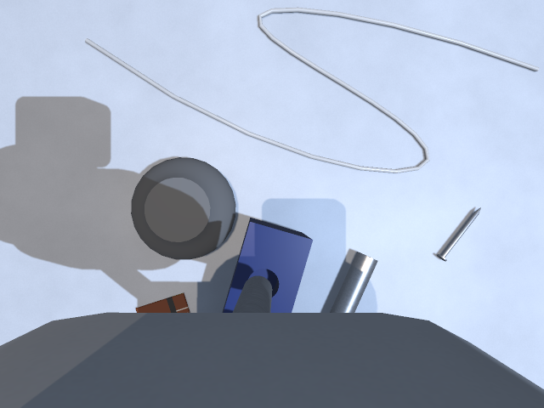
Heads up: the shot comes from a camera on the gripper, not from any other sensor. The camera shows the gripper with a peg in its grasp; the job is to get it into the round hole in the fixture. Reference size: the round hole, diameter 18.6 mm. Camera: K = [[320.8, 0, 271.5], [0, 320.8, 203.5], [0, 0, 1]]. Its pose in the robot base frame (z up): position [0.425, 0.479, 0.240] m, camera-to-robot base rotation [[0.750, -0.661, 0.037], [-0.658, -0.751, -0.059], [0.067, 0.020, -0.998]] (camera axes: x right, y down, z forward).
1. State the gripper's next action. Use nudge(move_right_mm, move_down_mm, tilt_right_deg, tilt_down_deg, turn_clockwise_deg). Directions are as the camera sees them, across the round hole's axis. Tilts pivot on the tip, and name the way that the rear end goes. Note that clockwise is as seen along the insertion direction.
nudge(3.6, 2.2, 5, 1, 0)
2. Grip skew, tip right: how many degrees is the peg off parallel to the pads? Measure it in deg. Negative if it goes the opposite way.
+5
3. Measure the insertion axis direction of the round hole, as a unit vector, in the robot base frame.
[0.00, 0.00, -1.00]
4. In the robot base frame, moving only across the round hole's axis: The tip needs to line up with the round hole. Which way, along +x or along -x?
+x
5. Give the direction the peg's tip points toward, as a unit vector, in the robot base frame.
[0.06, -0.07, -1.00]
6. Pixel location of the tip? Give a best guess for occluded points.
(257, 290)
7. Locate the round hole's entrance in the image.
(263, 284)
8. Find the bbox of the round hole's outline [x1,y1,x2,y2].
[247, 268, 278, 300]
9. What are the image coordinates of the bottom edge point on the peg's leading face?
(257, 304)
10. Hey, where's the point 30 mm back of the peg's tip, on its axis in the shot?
(253, 309)
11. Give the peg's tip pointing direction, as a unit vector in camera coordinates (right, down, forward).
[0.02, 0.00, 1.00]
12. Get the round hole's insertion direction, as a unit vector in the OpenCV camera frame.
[-0.07, -0.02, 1.00]
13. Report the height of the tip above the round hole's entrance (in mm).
18.7 mm
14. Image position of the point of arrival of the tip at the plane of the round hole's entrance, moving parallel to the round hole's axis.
(257, 280)
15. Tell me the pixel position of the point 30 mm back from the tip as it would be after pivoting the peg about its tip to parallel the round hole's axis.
(259, 310)
